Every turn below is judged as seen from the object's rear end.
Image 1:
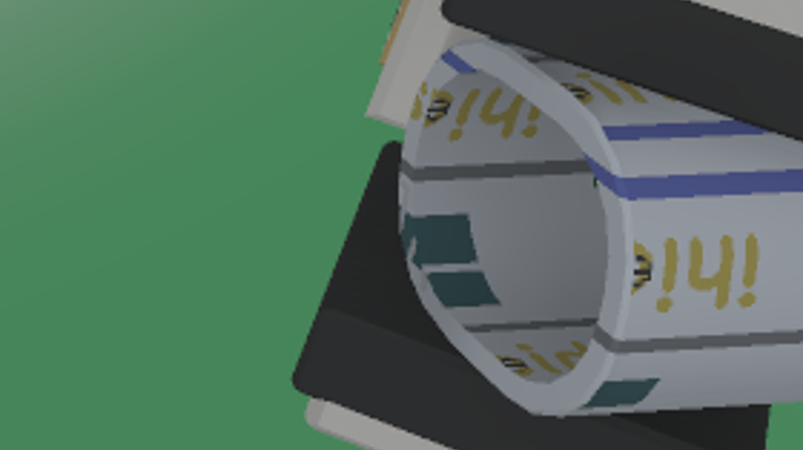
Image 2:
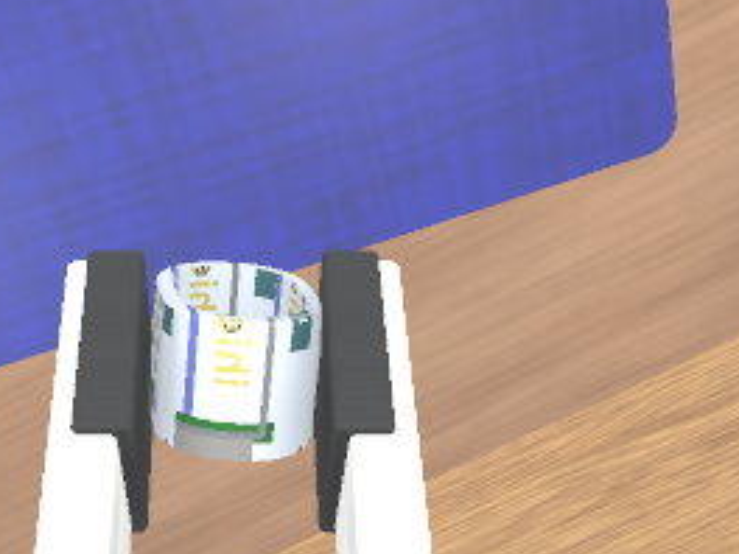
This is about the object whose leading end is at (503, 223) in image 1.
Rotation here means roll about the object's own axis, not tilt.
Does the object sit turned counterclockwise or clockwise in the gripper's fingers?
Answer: Clockwise
